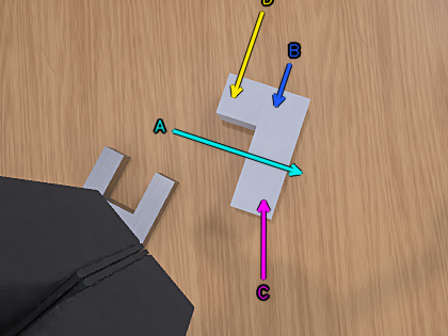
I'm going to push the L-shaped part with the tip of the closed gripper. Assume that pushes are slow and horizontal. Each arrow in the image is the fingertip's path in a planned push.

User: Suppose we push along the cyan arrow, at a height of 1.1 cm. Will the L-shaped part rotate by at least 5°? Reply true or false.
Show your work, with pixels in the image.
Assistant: The push goes from (174, 131) to (299, 172).
In the image, it goes mostly right.
The center of mass is at (263, 140).
The push's line passes below the center of mass.
Pushing right, below the center of mass, turns it counterclockwise.
Answer: true
